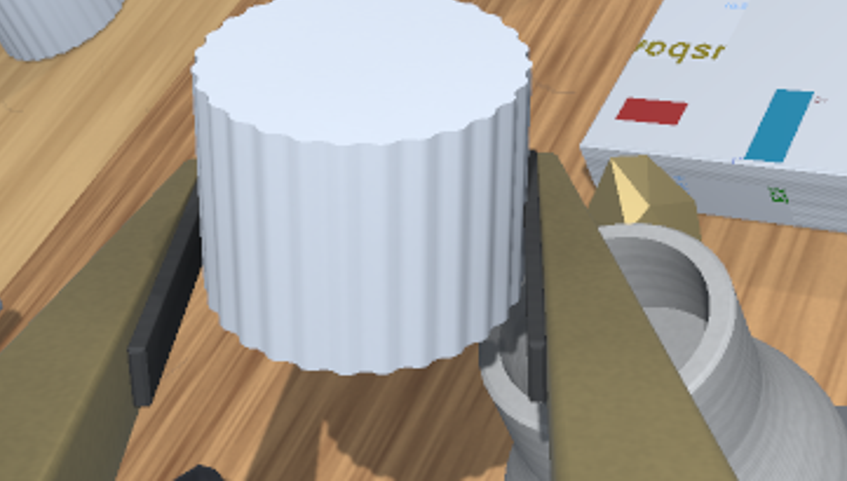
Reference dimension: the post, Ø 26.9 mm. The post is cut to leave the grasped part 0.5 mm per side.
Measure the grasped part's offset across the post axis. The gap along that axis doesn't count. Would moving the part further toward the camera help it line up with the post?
Yes
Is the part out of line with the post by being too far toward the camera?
No
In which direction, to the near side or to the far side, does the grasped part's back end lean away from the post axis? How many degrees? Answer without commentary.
4° to the far side
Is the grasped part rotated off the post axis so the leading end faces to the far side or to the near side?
near side
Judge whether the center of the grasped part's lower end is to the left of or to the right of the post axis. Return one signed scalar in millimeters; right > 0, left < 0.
-19
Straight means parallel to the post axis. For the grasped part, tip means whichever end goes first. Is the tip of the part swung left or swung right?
It's swung left.
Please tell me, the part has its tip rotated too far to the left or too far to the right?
Too far to the left.
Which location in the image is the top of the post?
[602, 319]
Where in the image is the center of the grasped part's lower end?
[364, 270]
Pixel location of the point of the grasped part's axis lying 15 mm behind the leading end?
[363, 139]
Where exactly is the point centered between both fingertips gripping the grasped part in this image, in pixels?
[372, 175]
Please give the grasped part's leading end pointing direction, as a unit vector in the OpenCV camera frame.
[-0.02, 0.92, 0.38]
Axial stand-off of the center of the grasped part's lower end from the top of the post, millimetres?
13 mm
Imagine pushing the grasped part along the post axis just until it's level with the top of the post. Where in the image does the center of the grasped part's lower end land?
[411, 355]
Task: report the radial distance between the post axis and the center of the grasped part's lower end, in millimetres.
21
